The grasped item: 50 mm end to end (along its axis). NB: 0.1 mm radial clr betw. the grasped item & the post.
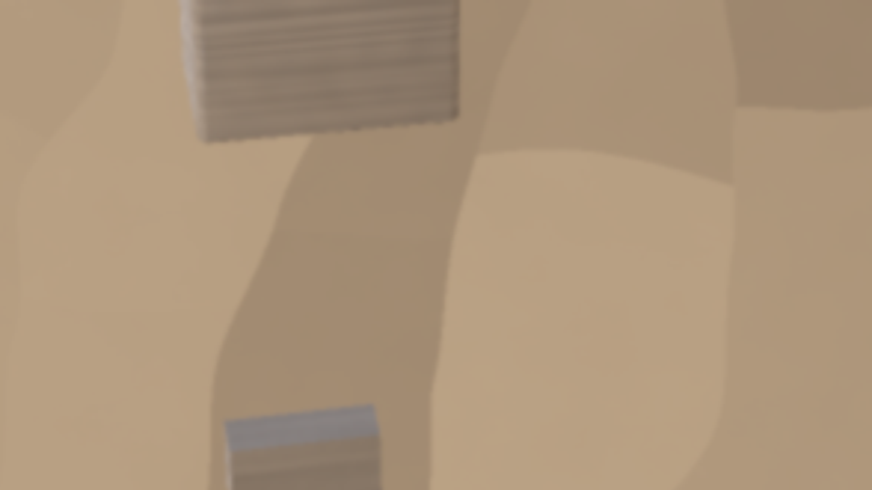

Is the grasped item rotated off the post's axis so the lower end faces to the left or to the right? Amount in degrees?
Left, 1°

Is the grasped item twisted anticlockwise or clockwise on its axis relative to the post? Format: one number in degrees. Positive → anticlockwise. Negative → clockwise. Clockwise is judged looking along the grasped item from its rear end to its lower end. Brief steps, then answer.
Across its lower end, its midline runs from [189, 101] to [449, 78]
Matched to the post, that would run from [189, 101] to [449, 77]
So it's rolled about 0°
Answer: 0

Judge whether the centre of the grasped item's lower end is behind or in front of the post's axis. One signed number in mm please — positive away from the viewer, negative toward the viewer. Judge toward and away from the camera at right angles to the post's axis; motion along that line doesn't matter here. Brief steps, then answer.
Lower end at [320, 89], post at [301, 427]
Gap along the axis ≈ 28.4 mm
Pushed straight on, it lands at [332, 402]
Its miss has a component of 23.7 px away from the viewer
Scale that way ≈ 9.8 px/mm
Offset = 23.7 / 9.8 = 2.4 mm
Answer: 2.4

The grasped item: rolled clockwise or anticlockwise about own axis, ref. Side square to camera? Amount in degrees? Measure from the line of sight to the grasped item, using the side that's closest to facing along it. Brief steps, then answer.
Across its lower end, its midline runs from [189, 101] to [449, 78]
Square to the camera, that would run from [189, 91] to [451, 87]
So it's rolled about 7° anticlockwise
Answer: Anticlockwise, 7°
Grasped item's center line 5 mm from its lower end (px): [319, 28]
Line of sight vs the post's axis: 47°
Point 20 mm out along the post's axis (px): [291, 211]
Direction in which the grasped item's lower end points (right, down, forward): [-0.01, 0.71, 0.71]
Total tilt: 2°
